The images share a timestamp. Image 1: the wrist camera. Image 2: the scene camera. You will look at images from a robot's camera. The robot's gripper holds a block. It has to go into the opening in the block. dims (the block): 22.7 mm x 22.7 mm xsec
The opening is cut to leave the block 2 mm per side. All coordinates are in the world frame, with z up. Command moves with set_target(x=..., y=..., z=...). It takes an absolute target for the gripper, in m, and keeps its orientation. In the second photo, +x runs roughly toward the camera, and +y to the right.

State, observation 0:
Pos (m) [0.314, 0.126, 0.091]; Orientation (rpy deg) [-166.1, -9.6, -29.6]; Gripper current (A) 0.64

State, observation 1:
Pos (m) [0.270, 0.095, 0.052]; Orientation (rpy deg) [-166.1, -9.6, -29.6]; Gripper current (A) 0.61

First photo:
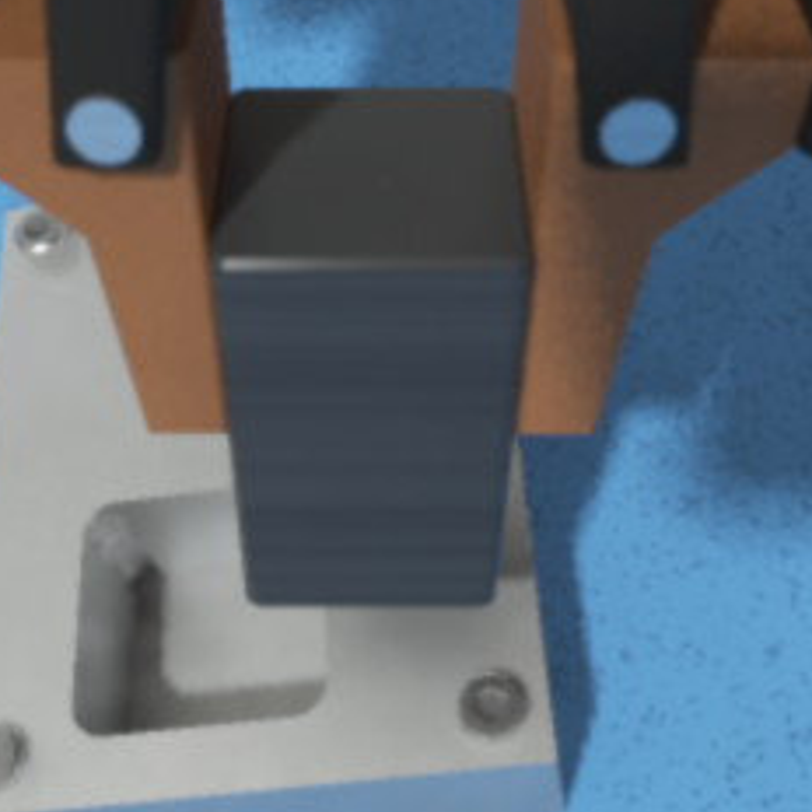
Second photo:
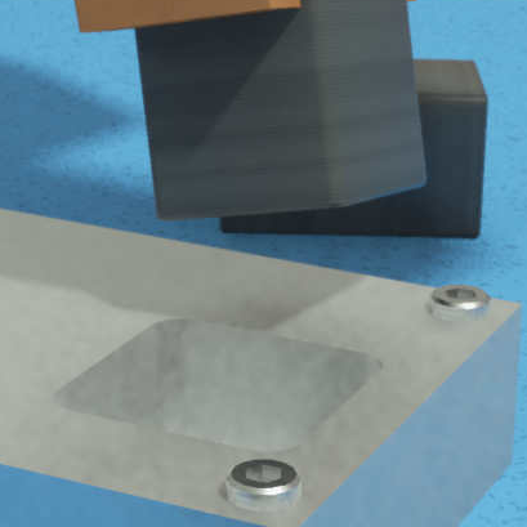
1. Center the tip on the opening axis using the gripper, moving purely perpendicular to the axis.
set_target(x=0.289, y=0.087, z=0.052)
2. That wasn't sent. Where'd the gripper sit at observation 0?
[0.314, 0.126, 0.091]
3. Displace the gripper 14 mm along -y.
set_target(x=0.270, y=0.081, z=0.052)
